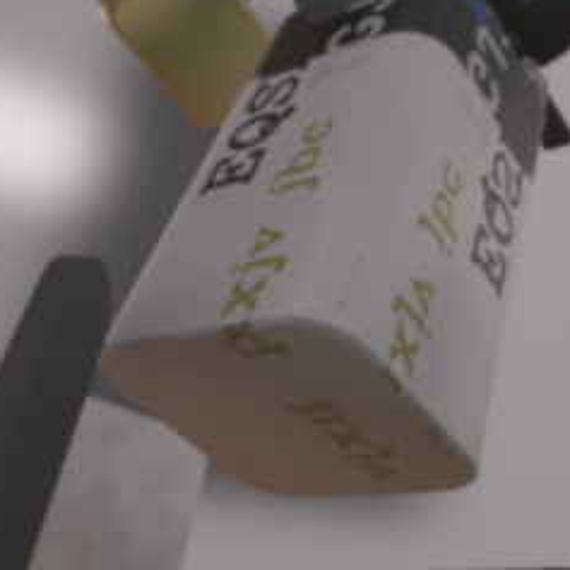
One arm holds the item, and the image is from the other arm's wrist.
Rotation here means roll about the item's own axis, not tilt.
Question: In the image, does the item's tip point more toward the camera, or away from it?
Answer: Toward
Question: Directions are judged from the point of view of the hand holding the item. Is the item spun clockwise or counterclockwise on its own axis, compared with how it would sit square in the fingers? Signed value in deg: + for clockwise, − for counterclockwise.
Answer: -3
